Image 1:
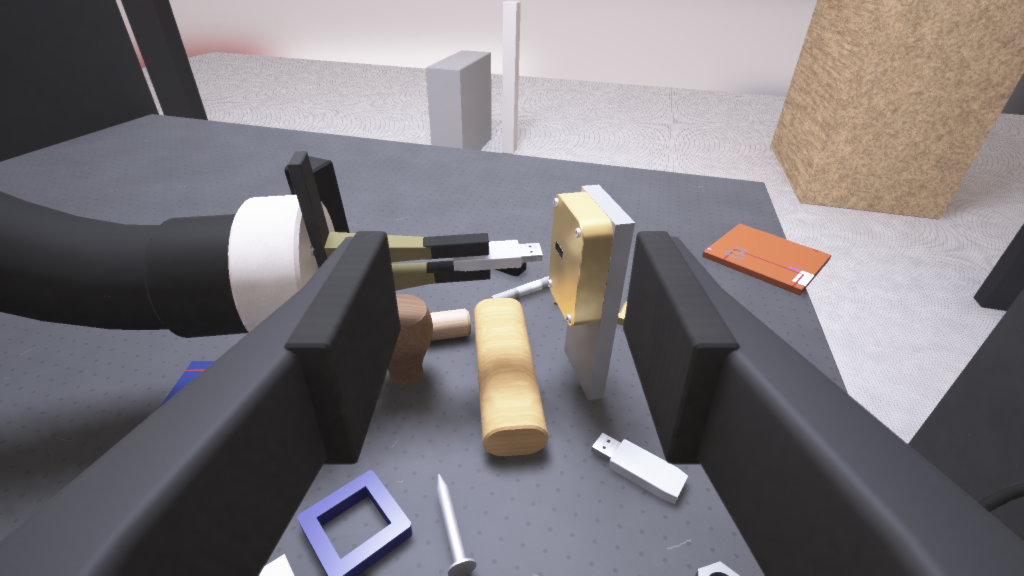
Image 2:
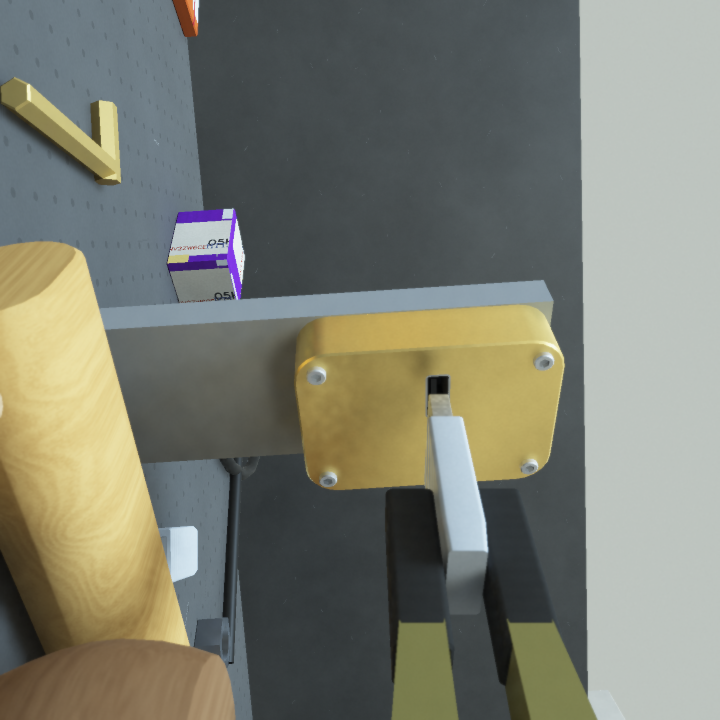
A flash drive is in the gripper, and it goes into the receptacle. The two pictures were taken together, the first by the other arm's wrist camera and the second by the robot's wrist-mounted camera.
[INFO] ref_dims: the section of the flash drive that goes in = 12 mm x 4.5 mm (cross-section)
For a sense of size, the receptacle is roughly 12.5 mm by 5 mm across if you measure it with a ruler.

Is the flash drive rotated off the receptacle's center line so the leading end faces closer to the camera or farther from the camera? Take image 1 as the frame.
Closer
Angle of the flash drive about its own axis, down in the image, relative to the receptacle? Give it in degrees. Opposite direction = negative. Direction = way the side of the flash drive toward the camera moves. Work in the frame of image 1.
3
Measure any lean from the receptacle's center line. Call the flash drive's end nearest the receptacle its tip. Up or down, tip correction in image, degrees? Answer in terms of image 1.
Up 2°
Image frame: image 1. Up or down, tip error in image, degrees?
Down 2°
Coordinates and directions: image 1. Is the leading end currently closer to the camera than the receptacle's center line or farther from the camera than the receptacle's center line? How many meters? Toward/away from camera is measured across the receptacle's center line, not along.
Farther, 0.0029 m
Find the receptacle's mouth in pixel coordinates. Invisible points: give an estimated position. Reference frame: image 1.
x=559, y=250
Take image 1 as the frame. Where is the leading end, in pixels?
x=540, y=251
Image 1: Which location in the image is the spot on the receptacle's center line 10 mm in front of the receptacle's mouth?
x=541, y=251
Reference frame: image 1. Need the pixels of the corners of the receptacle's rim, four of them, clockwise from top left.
x=555, y=240, x=562, y=251, x=562, y=259, x=555, y=248
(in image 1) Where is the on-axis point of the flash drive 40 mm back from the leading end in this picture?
x=468, y=256
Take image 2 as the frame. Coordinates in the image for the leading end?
x=437, y=415
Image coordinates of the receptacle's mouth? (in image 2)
x=437, y=396
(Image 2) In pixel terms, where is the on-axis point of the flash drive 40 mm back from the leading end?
x=458, y=546
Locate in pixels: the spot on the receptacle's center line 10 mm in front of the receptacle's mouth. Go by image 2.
x=443, y=424
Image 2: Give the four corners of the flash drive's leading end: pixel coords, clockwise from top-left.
x=428, y=393, x=448, y=393, x=445, y=437, x=425, y=437
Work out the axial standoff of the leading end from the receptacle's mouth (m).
0.0097 m
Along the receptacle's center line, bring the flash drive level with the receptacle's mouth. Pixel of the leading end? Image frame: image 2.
x=431, y=388
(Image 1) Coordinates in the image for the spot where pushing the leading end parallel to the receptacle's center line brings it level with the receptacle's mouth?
x=557, y=250
